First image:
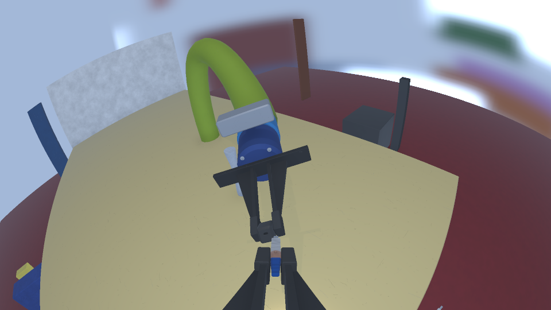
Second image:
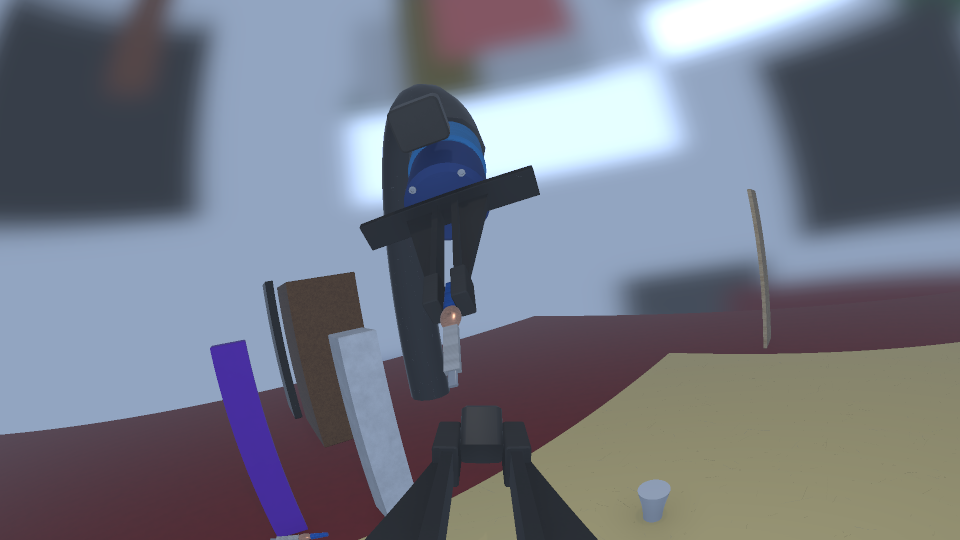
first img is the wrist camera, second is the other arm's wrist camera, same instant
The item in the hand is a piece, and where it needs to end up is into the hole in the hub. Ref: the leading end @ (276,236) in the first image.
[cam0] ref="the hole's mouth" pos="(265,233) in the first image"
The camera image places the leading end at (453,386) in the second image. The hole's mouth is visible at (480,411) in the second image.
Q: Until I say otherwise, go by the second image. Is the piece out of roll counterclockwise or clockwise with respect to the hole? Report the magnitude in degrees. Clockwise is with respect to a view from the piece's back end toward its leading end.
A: Can't tell exactly from this view: probably between 47.0 deg clockwise and 6.0 deg clockwise. I'd look again from closer, or from another side.
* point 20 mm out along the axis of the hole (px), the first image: (262,243)
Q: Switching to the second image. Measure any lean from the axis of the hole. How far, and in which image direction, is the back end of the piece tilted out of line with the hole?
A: 5.1° to the left
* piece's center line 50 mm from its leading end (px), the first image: (275,266)
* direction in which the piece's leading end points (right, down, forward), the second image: [0.08, 0.60, -0.80]
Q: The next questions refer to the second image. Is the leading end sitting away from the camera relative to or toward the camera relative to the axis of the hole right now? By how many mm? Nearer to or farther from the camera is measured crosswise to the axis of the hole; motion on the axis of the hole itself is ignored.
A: away, 1 mm
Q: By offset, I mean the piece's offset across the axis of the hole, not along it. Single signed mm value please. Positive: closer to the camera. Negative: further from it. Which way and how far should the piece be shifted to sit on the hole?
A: 1
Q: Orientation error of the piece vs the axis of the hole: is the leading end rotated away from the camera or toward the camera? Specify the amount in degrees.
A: away, 1.4 deg
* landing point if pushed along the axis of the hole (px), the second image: (451,412)
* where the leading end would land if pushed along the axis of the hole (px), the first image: (277,231)
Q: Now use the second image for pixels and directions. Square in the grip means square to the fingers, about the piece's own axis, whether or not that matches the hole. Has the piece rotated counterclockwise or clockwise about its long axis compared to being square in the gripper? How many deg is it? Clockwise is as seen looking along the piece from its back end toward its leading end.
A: Can't tell exactly from this view: probably between 11.0 deg clockwise and 30.0 deg counterclockwise. I'd look again from closer, or from another side.
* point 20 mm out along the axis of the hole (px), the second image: (480,367)
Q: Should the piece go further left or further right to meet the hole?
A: right
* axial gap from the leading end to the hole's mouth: 11 mm
